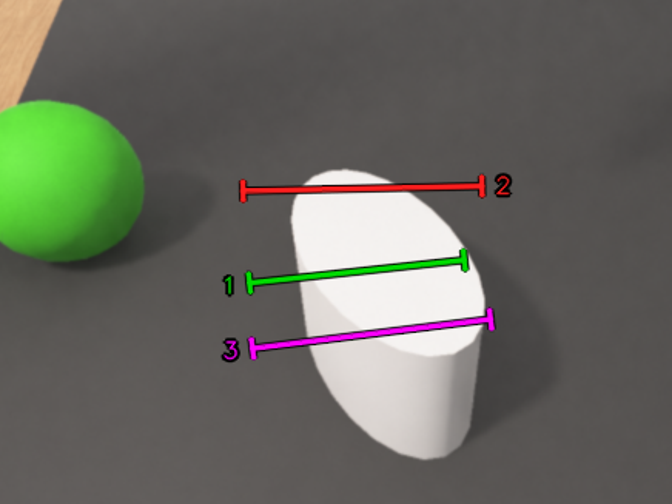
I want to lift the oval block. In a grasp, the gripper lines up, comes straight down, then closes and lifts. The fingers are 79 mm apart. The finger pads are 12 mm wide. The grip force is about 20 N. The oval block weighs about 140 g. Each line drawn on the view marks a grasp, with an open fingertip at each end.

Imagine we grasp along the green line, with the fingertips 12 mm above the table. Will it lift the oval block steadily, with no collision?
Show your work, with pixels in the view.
Open fingertips: (249, 282) and (464, 260)
Way in: clear.
The fingers overlap it by 31 mm from their tips.
Width at the pads: 41 mm
Once gripped, the pads press on it about 15° from head-on.
Weight: about 140 g
Center of mass: (381, 300), 28 mm horizontally from the middle of where it's gripped
The pads can hold that.
Answer: Yes
